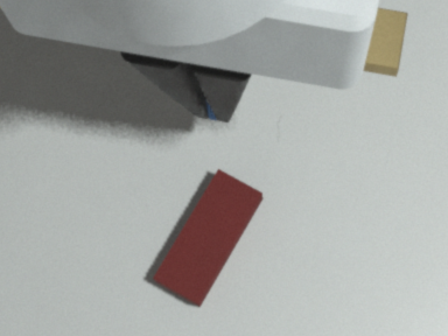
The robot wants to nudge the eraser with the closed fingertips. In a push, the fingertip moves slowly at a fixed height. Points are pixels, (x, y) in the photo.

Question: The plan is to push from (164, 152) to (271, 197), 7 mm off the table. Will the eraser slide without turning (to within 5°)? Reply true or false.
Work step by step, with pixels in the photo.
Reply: In the photo, it goes mostly right.
The center of mass is at (209, 237).
The push's line passes above the center of mass.
Pushing right, above the center of mass, turns it clockwise.
Answer: false
